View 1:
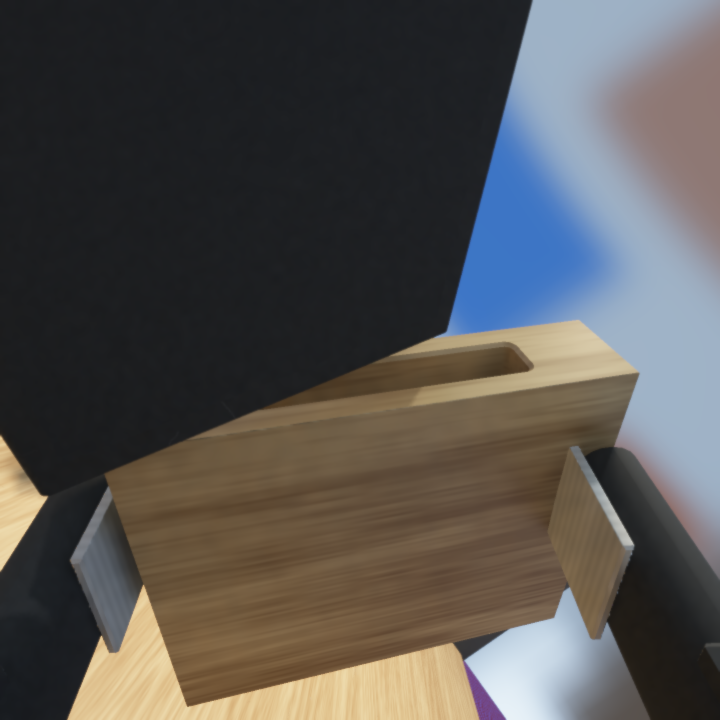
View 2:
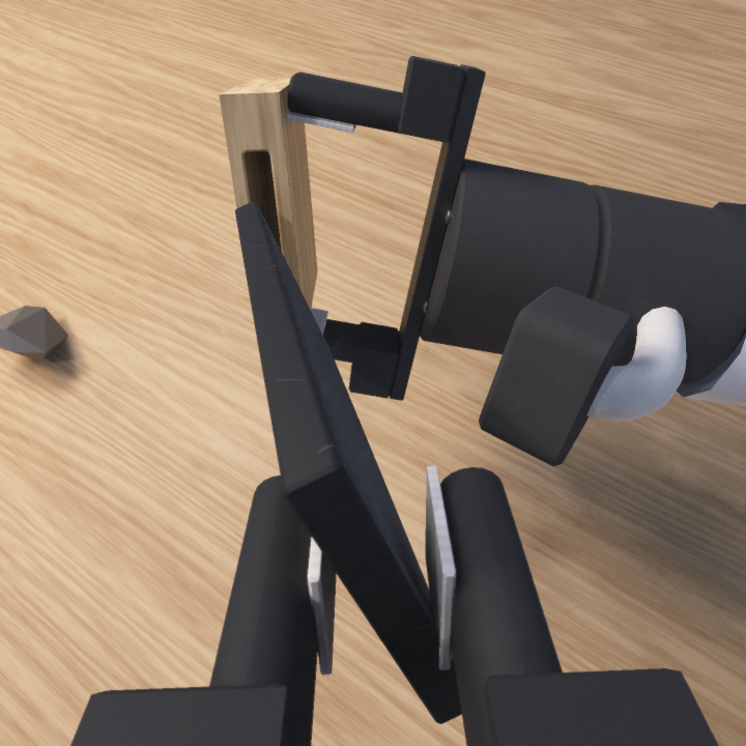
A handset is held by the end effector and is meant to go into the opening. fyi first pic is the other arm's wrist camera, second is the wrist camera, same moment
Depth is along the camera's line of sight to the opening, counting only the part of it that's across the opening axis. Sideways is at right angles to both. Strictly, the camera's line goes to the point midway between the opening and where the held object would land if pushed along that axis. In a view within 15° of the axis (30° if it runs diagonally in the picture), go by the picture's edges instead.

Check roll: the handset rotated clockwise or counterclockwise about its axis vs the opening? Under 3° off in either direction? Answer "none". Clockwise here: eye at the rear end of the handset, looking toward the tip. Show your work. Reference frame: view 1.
Across its tip, its midline runs from (39, 475) to (433, 319)
Matched to the opening, that would run from (37, 413) to (463, 361)
So it's rolled about 19° counterclockwise
Answer: Counterclockwise

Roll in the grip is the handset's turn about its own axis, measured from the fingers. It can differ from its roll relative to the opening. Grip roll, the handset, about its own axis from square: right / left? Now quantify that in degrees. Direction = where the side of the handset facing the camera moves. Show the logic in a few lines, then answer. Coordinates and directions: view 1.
Across its tip, its midline runs from (39, 475) to (433, 319)
Square in the fingers, that would run from (37, 413) to (463, 361)
So it's rolled about 19° right
Answer: 19° right

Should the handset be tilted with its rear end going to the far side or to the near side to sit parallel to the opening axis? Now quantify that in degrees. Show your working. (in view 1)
If it were straight, the handset would be seen about 54° from end-on
It's seen about 41° from end-on
Its rear end leans 54 - 41 = 13° to the near side, so its tip points to the far side
Answer: 13° to the far side

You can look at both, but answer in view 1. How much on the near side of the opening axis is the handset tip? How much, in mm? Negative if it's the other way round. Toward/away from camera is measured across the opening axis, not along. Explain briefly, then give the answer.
View 1: tip at (267, 385), opening at (345, 379)
View 2: tip at (286, 286), opening at (268, 248)
Let g be the gap along the axis, d the offset away from view 1's camera, and s the offset to the right in view 1
s ≈ -11.4 mm
In view 1 it looks -0.7 mm out along the axis: 0.81 g + 0.58 d + 0.05 s = -0.7
In view 2 it looks 10.3 mm across the axis (right is positive): -0.93 d - 0.37 s = 10.3
Solving: g = 4.5 mm, d = -6.5 mm
Answer: 6.5

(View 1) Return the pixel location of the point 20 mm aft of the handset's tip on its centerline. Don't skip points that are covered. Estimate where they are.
(259, 269)

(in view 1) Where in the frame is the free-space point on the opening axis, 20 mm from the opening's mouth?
(343, 259)

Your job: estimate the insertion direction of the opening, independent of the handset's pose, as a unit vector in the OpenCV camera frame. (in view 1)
[0.00, 0.83, 0.56]

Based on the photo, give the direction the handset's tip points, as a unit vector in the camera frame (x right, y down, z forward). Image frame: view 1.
[-0.07, 0.69, 0.72]

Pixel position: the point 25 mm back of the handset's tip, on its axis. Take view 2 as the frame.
(296, 316)

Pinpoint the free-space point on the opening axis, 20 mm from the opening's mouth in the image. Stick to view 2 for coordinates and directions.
(259, 269)

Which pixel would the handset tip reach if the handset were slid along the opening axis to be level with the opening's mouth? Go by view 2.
(288, 281)

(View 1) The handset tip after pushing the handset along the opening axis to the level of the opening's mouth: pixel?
(270, 410)

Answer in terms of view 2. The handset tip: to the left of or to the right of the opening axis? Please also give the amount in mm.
9.7 mm right

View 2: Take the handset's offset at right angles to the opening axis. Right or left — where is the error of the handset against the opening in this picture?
Right
